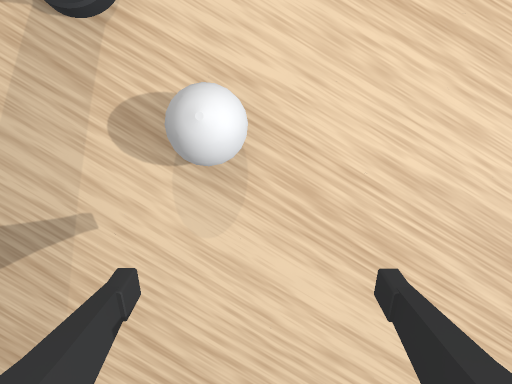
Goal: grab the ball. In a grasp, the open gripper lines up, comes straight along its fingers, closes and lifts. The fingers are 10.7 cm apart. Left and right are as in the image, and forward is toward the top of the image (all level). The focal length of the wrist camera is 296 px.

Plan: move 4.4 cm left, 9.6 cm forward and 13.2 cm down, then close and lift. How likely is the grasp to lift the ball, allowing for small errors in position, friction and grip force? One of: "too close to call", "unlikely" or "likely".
likely

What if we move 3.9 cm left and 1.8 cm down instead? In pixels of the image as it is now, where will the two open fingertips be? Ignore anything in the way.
(78, 269) and (285, 270)

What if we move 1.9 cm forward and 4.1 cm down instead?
(167, 226) and (348, 226)

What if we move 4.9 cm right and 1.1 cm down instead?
(247, 274) and (465, 274)

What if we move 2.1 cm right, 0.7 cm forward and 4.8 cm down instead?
(205, 244) and (379, 244)
